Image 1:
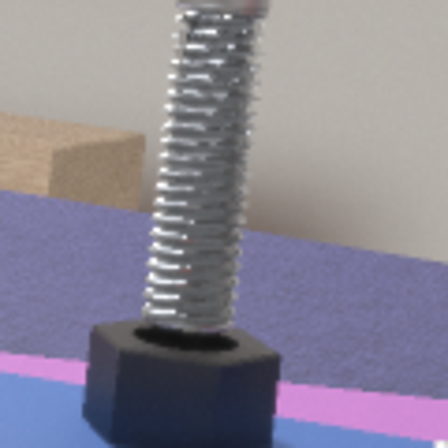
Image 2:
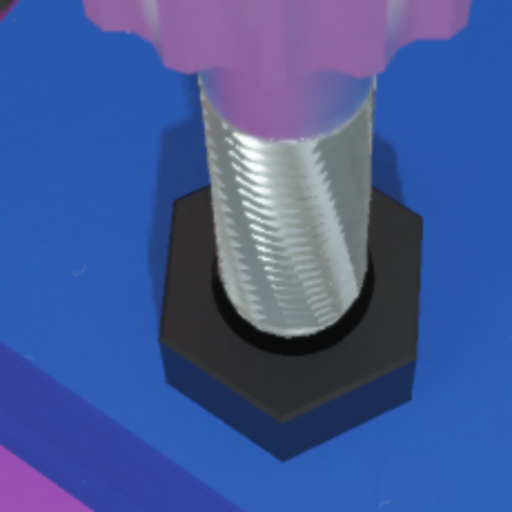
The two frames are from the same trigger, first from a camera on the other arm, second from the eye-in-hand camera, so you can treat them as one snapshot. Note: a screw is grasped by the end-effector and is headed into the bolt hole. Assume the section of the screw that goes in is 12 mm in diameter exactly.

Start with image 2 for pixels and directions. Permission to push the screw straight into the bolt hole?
Yes. It's lined up and straight, so guide it straight in.
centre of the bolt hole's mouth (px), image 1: [185, 338]
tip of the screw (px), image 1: [187, 322]
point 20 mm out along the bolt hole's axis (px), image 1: [202, 179]
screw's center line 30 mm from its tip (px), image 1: [214, 83]
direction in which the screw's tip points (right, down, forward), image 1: [-0.11, 0.99, 0.04]
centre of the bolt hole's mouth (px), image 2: [292, 276]
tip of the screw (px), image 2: [292, 268]
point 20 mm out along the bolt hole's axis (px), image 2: [291, 183]
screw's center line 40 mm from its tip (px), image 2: [287, 56]
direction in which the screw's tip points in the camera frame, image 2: [0.01, 0.50, 0.87]
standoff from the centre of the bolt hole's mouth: 0.0020 m
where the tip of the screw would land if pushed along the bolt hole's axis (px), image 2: [292, 276]
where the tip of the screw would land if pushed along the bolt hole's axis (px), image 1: [185, 338]
